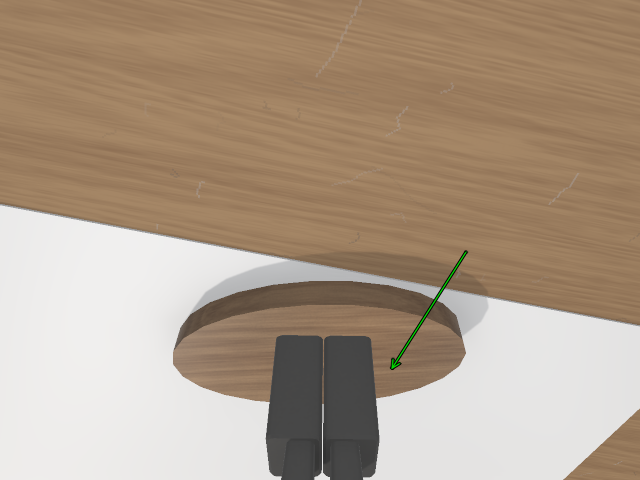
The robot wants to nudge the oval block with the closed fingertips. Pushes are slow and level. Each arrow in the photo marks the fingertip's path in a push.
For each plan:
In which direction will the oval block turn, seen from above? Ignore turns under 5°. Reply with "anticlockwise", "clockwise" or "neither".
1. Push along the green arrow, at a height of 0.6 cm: clockwise
